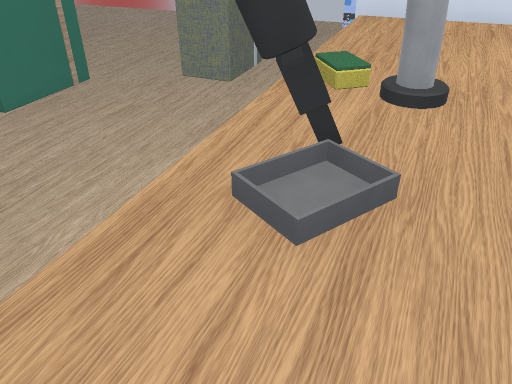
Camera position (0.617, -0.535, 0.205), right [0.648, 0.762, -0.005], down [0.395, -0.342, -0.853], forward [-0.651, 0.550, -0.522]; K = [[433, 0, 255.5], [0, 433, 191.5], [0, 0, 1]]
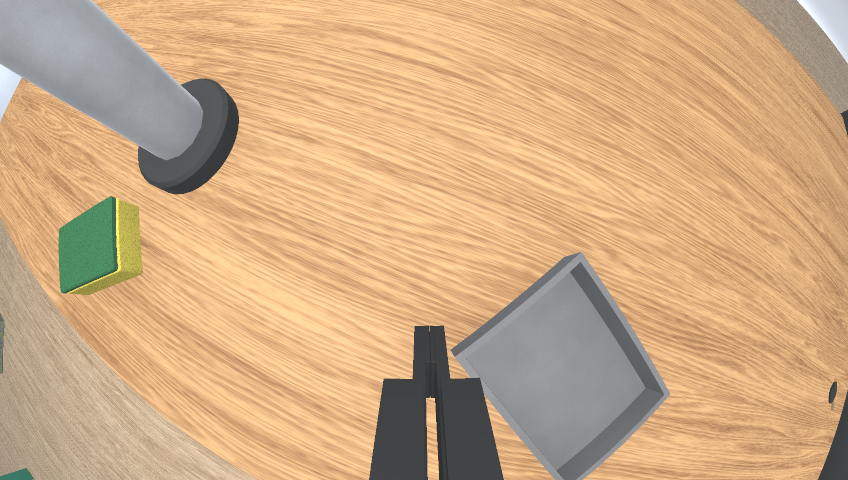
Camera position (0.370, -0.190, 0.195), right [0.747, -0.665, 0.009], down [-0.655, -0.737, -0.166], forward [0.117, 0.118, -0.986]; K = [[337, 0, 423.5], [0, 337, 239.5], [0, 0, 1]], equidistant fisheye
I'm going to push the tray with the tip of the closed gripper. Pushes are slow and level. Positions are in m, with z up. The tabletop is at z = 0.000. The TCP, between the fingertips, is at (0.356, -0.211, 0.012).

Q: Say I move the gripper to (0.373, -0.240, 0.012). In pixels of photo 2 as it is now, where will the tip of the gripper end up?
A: (486, 359)

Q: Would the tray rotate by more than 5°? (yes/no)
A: no
